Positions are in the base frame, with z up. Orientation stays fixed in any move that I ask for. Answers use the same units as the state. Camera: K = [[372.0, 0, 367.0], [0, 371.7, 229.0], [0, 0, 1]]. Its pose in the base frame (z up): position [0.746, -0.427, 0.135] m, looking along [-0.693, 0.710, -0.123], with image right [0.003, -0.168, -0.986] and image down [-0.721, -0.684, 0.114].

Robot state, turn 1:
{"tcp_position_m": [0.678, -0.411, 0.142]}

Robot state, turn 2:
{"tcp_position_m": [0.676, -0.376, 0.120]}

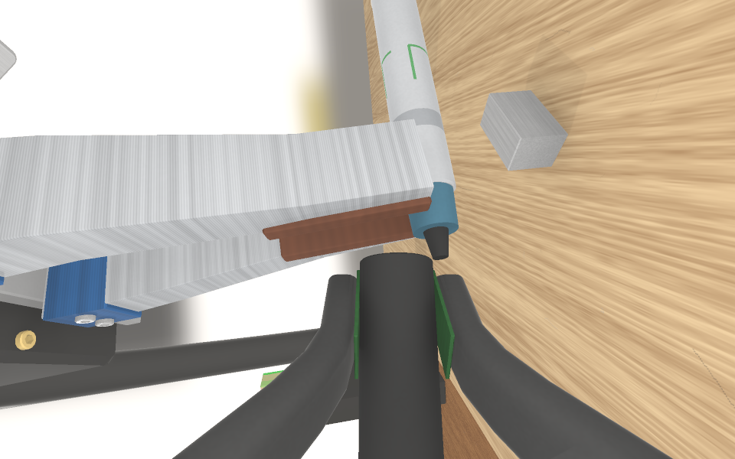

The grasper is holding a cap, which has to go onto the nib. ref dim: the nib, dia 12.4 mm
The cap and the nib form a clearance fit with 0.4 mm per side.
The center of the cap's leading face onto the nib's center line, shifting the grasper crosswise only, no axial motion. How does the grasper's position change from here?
[-0.004, 0.001, -0.012]
